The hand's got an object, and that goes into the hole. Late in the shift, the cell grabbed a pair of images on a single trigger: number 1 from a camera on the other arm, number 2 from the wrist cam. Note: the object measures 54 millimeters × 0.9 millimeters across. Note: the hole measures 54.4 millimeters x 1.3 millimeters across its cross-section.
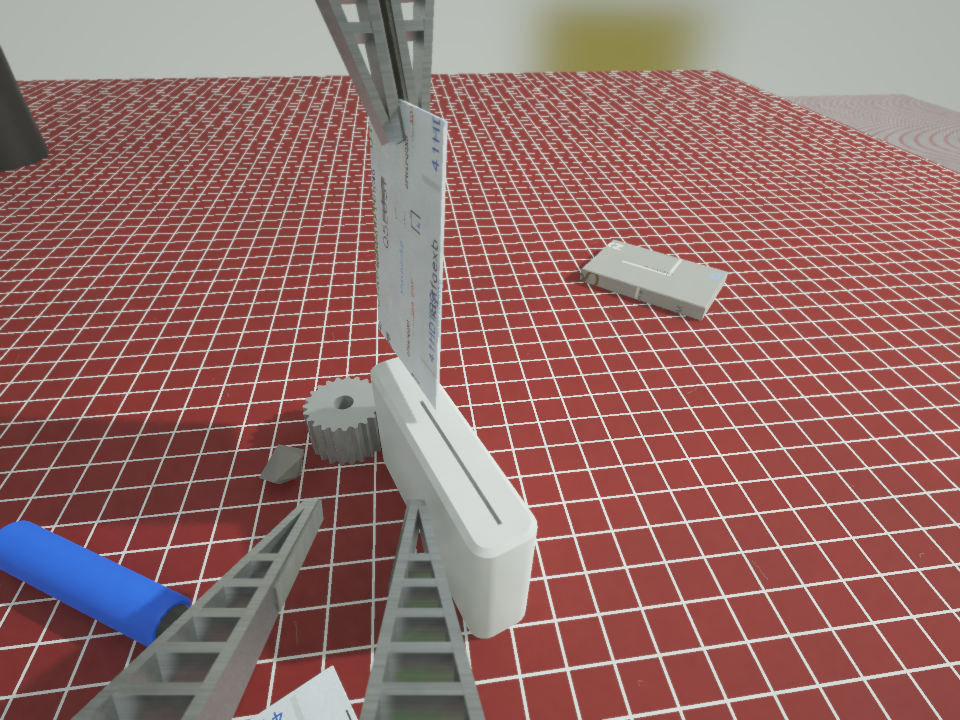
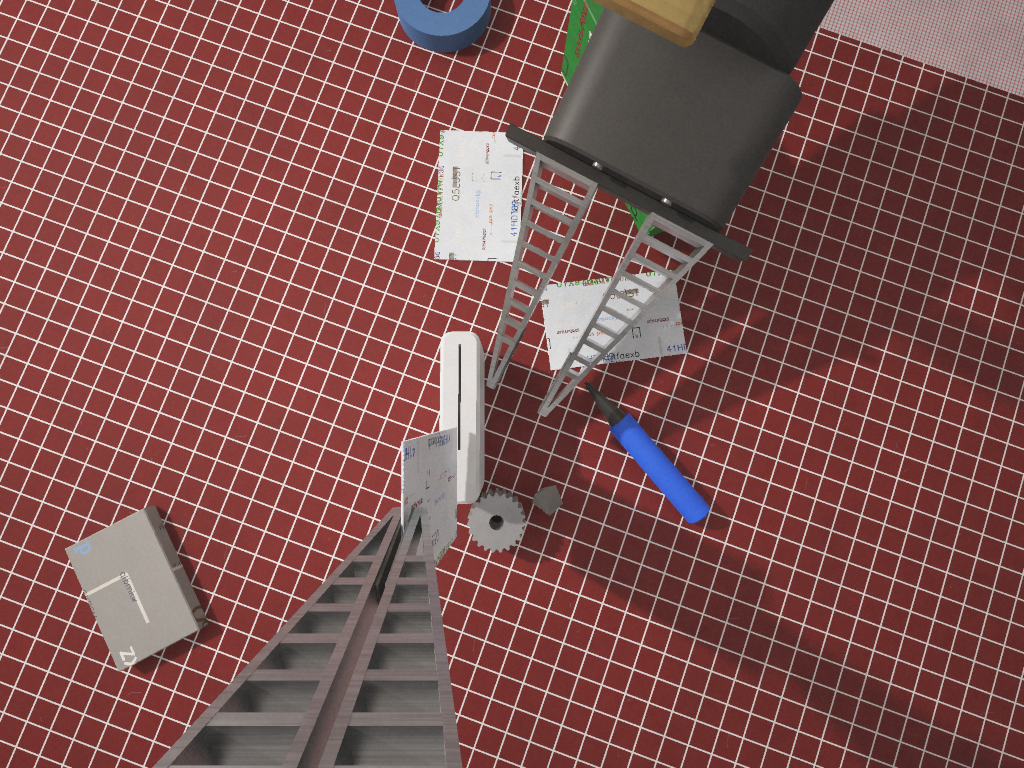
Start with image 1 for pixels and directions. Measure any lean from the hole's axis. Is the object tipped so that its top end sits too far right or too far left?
right

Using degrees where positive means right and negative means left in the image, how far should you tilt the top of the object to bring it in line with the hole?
-4°

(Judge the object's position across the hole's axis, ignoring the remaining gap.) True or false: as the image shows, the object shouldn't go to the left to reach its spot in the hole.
True

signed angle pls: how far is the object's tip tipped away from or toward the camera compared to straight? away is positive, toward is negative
-4°

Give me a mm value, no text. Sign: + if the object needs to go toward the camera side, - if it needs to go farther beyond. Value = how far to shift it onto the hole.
39.9

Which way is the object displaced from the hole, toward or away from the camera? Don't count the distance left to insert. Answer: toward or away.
away

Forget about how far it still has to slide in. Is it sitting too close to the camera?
No
